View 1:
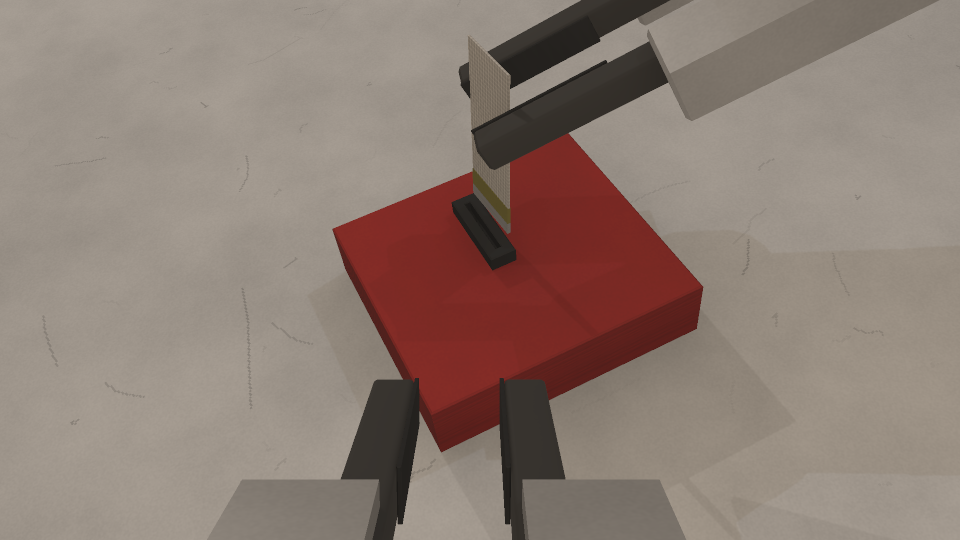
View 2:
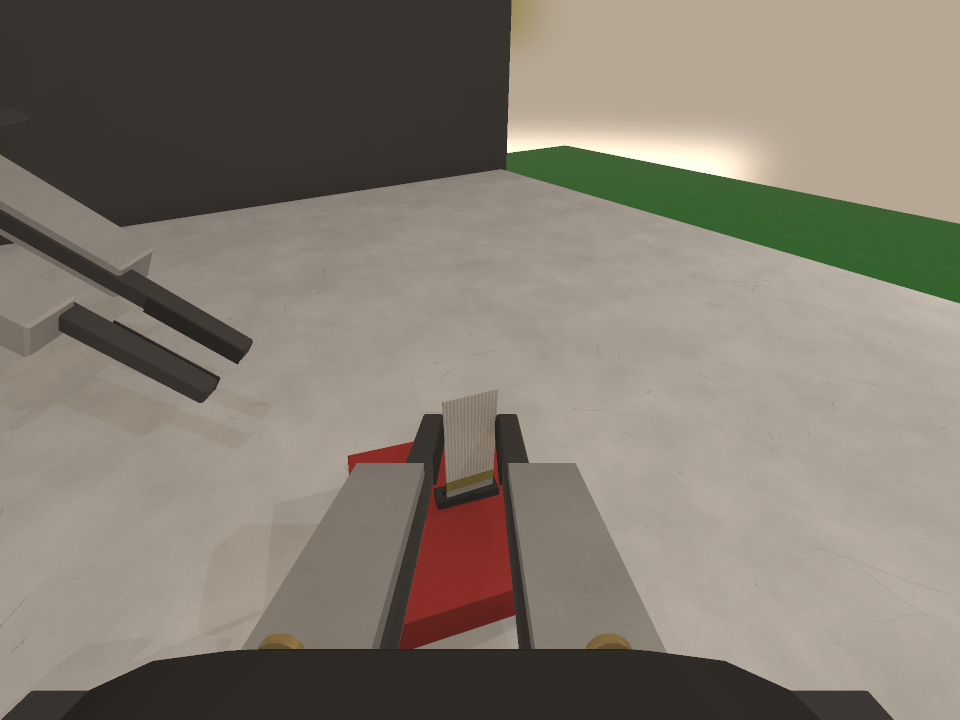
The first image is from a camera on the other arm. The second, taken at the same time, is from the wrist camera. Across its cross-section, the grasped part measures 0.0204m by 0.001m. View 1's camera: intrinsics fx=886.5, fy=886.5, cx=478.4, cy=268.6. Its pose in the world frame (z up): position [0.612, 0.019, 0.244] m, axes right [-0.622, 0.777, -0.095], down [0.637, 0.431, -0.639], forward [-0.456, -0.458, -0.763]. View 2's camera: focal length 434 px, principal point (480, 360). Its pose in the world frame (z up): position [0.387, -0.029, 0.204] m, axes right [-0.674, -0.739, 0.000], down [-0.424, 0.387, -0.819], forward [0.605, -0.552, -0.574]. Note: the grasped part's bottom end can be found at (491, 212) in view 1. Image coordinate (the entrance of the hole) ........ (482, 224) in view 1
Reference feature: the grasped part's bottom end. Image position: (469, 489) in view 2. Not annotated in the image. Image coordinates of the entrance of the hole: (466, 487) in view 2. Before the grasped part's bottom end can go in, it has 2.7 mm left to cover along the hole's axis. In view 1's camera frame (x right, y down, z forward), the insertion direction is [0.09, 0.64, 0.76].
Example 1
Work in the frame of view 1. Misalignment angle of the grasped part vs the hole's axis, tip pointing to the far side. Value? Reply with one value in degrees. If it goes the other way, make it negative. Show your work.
If it were straight, the grasped part would be seen about 44° from end-on
It's seen about 45° from end-on
Its top leans 45 - 44 = 1° to the far side, so its tip points to the near side
Answer: -1
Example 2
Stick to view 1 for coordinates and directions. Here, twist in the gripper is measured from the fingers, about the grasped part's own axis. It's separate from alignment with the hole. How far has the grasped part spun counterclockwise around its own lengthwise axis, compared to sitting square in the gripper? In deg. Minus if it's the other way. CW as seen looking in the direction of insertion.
21
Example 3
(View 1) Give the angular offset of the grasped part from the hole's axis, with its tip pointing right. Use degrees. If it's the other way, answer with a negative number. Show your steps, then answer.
Tip at (491, 212)
50 mm back along its center line: (488, 72)
If it were straight, that would be at (475, 77)
The difference has a component of 14.2 px right
At about 3.91 px/mm, that's 14.2 / 3.91 = 3.6 mm
Its top leans asin(3.6 / 50) = 4° that way, so its tip points left
Answer: -4
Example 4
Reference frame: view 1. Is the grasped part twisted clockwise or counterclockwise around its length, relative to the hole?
counterclockwise
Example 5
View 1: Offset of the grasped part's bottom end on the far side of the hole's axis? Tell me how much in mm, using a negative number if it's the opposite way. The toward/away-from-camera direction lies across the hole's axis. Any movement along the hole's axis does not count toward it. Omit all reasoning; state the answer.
1.9
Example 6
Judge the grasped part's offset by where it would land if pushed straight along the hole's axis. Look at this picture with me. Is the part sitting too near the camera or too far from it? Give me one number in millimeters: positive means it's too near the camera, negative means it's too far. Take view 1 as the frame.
-1.9 mm
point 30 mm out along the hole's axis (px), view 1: (472, 149)
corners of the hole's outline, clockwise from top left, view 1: (464, 203), (469, 201), (501, 245), (495, 248)
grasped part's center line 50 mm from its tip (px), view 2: (470, 406)
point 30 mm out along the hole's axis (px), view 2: (464, 438)
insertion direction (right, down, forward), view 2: [0.00, 0.82, 0.57]
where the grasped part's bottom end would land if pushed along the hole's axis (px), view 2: (469, 493)
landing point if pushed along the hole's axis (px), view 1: (492, 218)
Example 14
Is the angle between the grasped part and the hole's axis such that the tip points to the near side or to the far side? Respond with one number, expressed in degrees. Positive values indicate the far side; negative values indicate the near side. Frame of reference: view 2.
4
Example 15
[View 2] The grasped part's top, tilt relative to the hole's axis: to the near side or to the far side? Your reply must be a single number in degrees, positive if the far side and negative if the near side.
-4
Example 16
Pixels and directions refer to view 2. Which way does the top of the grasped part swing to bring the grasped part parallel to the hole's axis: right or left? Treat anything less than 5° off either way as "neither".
neither
